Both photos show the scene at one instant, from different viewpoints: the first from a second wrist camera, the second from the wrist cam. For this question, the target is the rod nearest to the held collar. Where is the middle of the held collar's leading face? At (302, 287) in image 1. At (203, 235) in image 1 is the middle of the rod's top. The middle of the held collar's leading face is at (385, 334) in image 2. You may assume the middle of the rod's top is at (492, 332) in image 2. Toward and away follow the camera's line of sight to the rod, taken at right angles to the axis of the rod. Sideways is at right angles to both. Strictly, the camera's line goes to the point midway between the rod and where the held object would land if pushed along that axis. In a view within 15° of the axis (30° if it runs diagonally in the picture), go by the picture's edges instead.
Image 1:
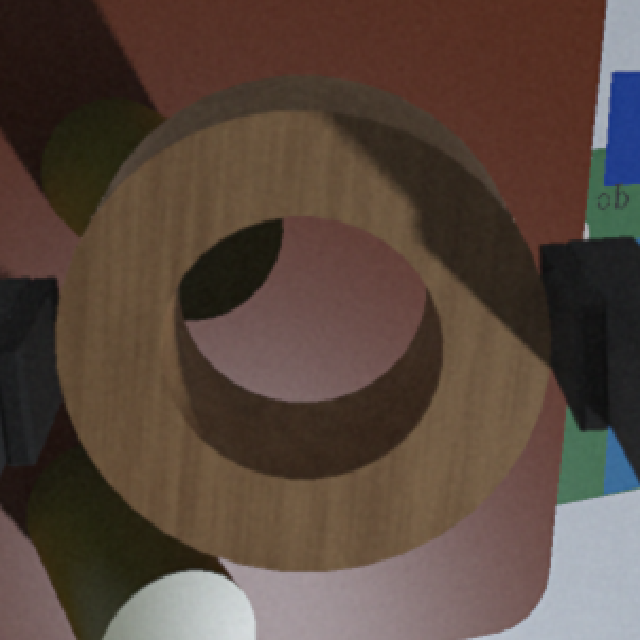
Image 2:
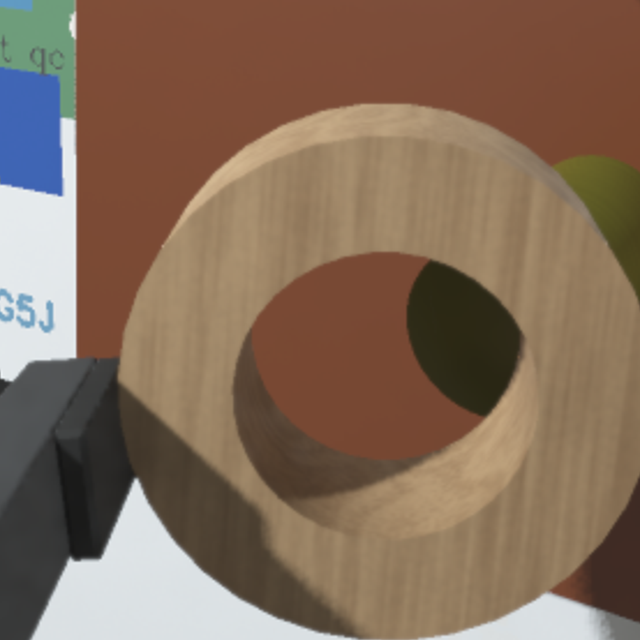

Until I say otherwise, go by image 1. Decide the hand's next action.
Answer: Swing the held collar's back end 25° right and 3° toward the top of the picture, pivoting on its leading end. Move the held collar 6.3 mm left and 3.0 mm toward the top of the picture. Then slide it straight on.
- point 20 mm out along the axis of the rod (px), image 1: (277, 290)
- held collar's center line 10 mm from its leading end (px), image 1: (301, 327)
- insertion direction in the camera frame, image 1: [-0.39, -0.14, 0.91]
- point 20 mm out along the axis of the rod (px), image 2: (410, 412)
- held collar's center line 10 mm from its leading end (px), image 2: (385, 374)
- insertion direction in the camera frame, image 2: [0.45, -0.23, 0.86]
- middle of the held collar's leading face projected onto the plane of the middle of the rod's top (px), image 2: (435, 293)
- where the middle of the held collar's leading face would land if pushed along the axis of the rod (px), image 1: (256, 255)
